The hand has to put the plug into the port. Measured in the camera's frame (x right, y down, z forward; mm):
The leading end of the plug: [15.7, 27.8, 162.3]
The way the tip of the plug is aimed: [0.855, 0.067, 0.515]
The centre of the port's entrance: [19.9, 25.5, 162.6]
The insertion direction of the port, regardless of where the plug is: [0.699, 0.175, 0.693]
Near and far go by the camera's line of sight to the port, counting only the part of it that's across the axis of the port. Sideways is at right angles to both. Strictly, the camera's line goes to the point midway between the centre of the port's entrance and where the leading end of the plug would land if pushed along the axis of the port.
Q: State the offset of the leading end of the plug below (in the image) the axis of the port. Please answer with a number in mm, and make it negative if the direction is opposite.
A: 2.6
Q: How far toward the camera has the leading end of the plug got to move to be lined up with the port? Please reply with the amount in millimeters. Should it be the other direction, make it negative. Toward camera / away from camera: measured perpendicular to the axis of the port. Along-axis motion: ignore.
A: 2.9
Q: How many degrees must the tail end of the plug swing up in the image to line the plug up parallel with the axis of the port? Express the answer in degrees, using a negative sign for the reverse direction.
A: 5
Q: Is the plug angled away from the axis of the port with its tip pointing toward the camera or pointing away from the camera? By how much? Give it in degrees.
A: 14° toward
